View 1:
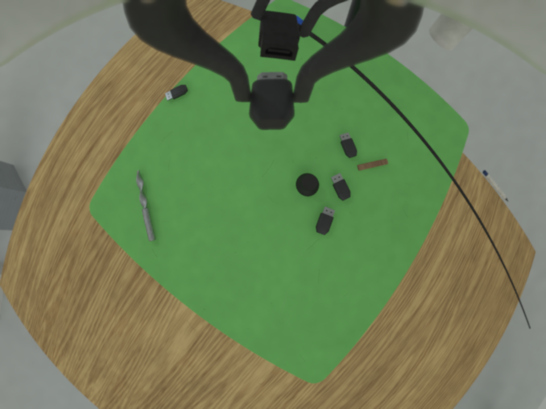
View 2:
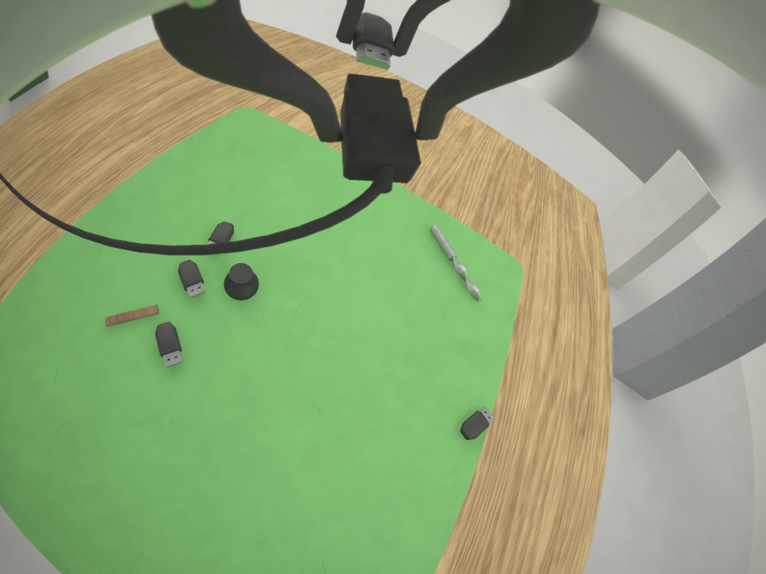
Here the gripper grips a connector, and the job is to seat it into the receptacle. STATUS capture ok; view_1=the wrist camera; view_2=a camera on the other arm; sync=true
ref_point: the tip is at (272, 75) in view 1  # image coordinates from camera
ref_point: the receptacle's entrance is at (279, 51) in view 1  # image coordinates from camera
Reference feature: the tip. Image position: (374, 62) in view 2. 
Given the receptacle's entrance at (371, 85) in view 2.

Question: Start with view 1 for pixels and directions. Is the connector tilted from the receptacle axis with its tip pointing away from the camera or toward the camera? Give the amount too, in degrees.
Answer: Away, 6°
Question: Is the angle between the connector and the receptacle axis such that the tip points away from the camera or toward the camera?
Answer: Away
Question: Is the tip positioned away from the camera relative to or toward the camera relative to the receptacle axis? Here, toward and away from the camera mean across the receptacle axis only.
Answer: Away
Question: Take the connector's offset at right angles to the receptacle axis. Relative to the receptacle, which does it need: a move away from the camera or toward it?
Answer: toward
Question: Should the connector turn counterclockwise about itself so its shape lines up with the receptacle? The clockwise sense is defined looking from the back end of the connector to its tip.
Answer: No
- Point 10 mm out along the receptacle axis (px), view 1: (279, 62)
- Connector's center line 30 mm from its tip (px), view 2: (372, 22)
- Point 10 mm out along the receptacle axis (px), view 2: (369, 70)
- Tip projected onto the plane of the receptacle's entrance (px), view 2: (378, 90)
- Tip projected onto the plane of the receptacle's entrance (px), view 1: (272, 53)
